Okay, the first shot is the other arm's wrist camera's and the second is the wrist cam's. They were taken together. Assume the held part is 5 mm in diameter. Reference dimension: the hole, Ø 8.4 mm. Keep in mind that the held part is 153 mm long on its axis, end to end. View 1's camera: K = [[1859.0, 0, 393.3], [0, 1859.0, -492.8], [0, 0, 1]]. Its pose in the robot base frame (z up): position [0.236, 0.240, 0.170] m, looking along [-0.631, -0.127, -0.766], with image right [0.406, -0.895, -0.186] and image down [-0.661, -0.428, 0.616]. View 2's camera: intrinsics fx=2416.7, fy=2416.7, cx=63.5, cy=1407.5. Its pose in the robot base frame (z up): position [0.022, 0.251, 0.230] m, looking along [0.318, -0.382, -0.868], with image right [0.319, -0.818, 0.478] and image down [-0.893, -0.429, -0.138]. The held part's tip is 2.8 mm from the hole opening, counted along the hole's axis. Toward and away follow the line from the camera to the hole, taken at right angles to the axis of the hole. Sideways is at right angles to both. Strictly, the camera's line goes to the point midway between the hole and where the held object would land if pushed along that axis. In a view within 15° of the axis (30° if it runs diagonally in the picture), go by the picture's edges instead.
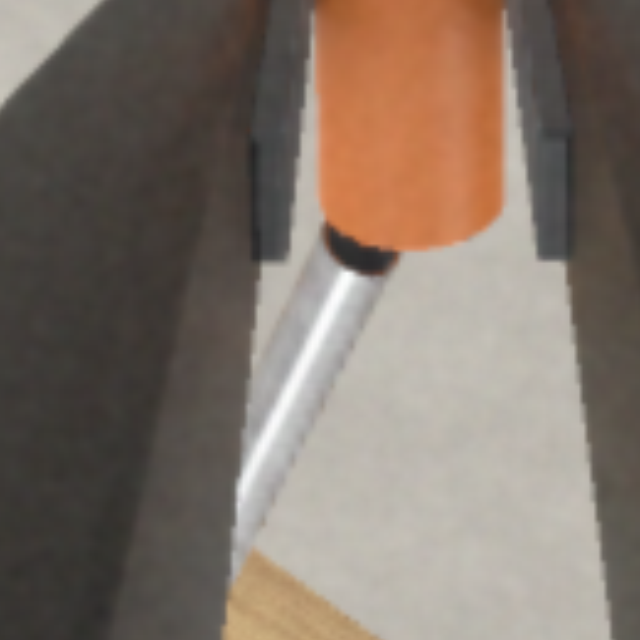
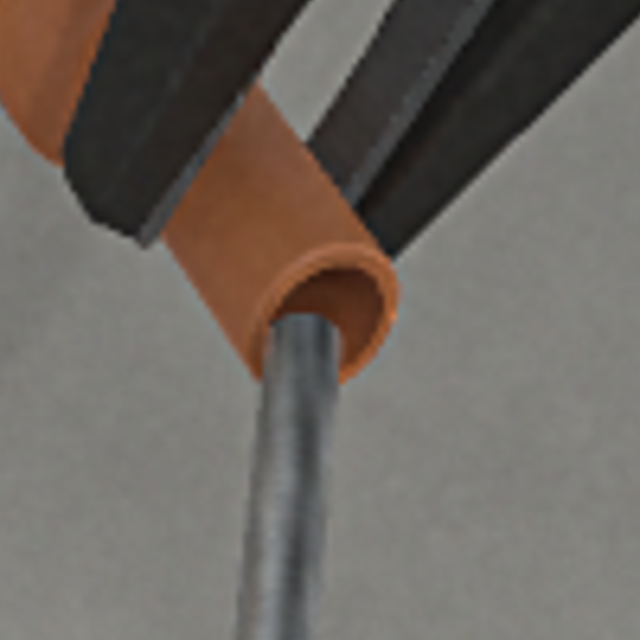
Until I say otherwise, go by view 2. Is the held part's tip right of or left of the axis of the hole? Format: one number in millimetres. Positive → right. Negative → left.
-1.8

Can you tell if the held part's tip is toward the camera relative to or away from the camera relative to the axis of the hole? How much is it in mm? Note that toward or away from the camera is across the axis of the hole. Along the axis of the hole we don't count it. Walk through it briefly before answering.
View 2: leading end at (303, 346), hole at (324, 325)
View 1: leading end at (361, 240), hole at (412, 202)
Let g be the gap along the axis, d the offset away from view 2's camera, and s the offset to the right in view 2
s ≈ -1.8 mm
In view 2 it looks 0.1 mm out along the axis: 0.69 g + 0.72 d + 0.01 s = 0.1
In view 1 it looks 2.1 mm out along the axis: 0.86 g - 0.19 d + 0.47 s = 2.1
Solving: g = 2.9 mm, d = -2.6 mm
Final answer: Toward, 2.6 mm

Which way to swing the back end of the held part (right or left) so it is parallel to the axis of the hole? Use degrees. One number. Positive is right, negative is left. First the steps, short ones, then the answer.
Leading end at (303, 346)
10 mm back along its center line: (292, 457)
If it were straight, that would be at (368, 441)
The difference has a component of 71.6 px left
At about 17.0 px/mm, that's 71.6 / 17.0 = 4.2 mm
Its back end leans asin(4.2 / 10) = 25° that way, so its leading end points right
Final answer: 25

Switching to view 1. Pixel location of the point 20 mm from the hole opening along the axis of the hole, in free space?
(415, 505)

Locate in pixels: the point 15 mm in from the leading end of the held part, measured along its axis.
(286, 392)

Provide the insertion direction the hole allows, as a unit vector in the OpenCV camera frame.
[-0.01, -0.99, -0.17]

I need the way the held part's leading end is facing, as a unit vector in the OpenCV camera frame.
[0.32, -0.82, -0.47]

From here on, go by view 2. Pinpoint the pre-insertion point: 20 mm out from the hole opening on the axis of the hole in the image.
(458, 518)

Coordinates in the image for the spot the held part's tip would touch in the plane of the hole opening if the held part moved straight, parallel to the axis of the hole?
(285, 319)

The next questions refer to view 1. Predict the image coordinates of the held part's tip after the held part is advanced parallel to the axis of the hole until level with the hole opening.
(360, 196)

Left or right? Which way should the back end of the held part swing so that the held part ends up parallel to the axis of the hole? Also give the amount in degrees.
Right, 19 deg

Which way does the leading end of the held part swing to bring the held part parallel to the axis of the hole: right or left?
Left

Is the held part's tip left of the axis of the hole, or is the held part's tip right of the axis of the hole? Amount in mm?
Left, 3.0 mm
